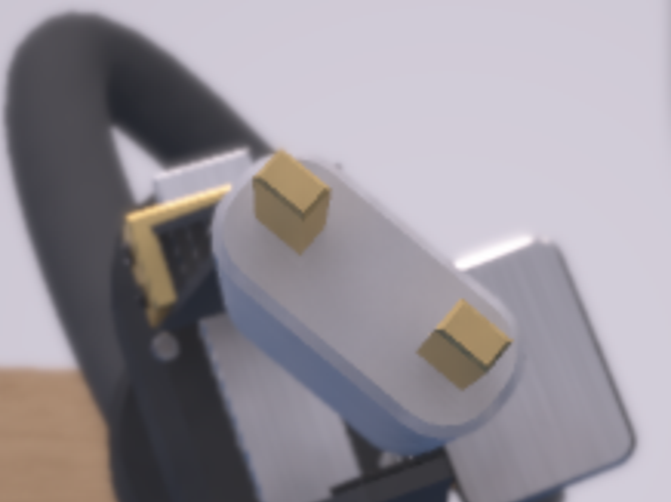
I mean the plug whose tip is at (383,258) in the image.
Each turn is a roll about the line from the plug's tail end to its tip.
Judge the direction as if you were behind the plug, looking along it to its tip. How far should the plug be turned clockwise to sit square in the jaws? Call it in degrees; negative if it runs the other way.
-31
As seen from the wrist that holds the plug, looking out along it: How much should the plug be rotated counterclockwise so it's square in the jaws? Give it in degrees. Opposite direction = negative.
+31
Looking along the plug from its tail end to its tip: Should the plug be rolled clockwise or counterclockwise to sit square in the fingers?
counterclockwise
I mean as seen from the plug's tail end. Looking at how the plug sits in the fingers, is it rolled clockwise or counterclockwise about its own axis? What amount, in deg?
clockwise, 31°
